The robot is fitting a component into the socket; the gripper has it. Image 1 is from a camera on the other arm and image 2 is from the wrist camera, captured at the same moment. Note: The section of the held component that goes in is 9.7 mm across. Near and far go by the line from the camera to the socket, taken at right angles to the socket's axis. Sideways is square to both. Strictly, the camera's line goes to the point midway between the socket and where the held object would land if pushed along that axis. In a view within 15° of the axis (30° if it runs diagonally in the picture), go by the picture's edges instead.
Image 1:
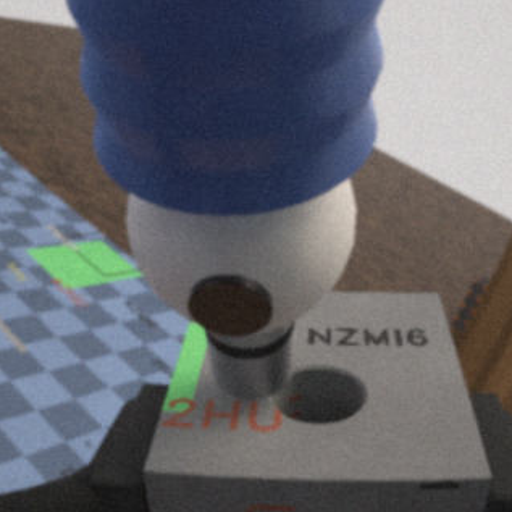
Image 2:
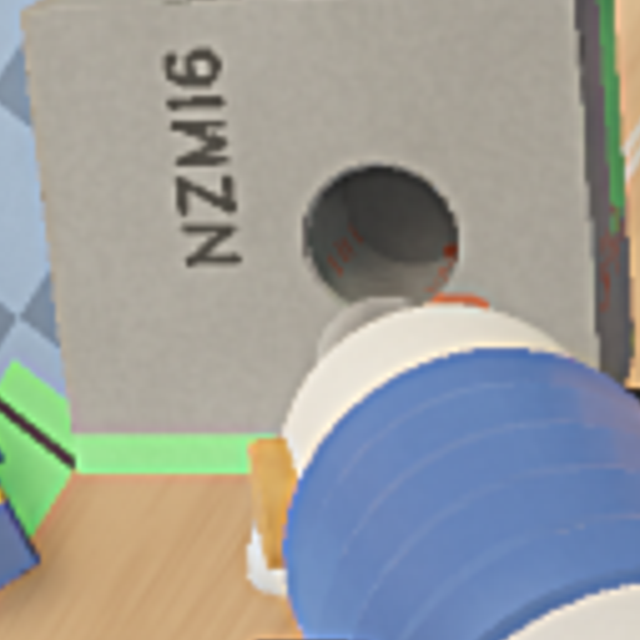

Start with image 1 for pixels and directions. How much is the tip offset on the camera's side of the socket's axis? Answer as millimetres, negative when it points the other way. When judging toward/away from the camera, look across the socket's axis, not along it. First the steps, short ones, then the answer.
Image 1: tip at (252, 366), socket at (317, 392)
Image 2: tip at (381, 360), socket at (382, 242)
Let g be the gap along the axis, d the offset away from image 1's camera, and s the offset to the right in image 1
s ≈ -7.7 mm
In image 1 it looks 2.8 mm out along the axis: 0.8 g + 0.6 d + 0.03 s = 2.8
In image 2 it looks 4.6 mm across the axis (right is positive): -0.77 d - 0.63 s = 4.6
Solving: g = 3.5 mm, d = 0.3 mm
=> -0.3

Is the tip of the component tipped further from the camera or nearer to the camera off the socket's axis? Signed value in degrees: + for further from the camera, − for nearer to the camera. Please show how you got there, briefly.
If it were straight, the component would be seen about 55° from end-on
It's seen about 35° from end-on
Its tail end leans 55 - 35 = 20° nearer to the camera, so its tip points further from the camera
=> +20

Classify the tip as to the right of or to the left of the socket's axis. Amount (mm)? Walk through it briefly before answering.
Tip at (252, 366), socket at (317, 392)
Gap along the axis ≈ 3.5 mm
Pushed straight in, it lands at (253, 390)
Its miss has a component of 64.8 px to the left
Scale that way ≈ 8.45 px/mm
Offset = 64.8 / 8.45 = 7.7 mm
=> Left, 7.7 mm
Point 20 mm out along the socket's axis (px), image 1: (322, 239)
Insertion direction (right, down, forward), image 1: [-0.01, 0.93, 0.36]
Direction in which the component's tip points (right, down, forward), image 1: [0.00, 0.75, 0.66]
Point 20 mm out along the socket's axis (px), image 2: (323, 331)
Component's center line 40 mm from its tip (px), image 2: (509, 579)
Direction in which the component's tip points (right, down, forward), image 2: [-0.25, -0.17, 0.95]
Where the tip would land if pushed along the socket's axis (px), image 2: (390, 344)

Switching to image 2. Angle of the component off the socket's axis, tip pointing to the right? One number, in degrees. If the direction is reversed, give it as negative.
-17
